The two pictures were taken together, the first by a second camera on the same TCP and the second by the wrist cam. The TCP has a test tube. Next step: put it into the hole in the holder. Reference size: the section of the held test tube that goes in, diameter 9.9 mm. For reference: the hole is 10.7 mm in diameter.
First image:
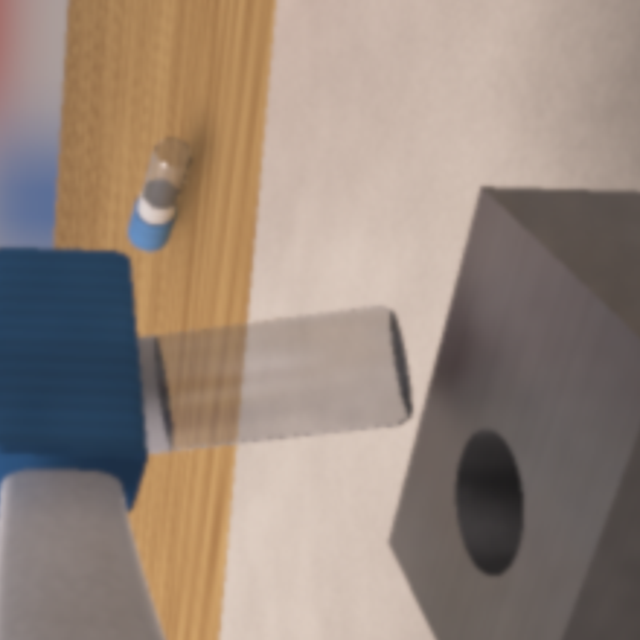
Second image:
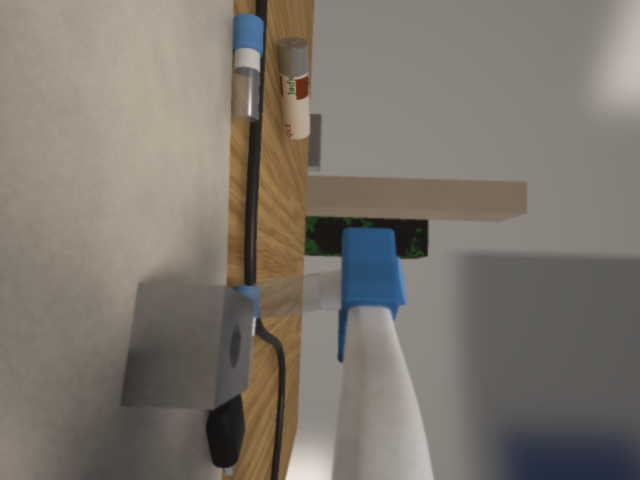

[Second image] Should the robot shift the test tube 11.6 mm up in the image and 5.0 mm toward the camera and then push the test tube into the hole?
No. That move goes the wrong way. Swing the test tube's tail end 8° down in the image and 16° away from the camera, pivoting on its leading end. Shift the test tube 11.6 mm down in the image and 5.0 mm toward the camera. Then push it straight in.
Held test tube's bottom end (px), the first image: (400, 363)
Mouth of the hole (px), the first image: (487, 501)
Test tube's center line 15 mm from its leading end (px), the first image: (212, 387)
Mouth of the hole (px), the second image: (235, 345)
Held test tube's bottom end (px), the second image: (256, 301)
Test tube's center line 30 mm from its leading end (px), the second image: (365, 285)
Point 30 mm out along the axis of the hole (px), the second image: (355, 350)
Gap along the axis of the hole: 3.4 mm
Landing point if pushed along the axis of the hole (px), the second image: (243, 300)
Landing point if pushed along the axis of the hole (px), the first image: (443, 365)
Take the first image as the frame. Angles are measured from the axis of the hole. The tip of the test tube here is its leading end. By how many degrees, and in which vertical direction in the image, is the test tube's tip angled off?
9° up
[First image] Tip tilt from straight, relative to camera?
16° toward the camera.
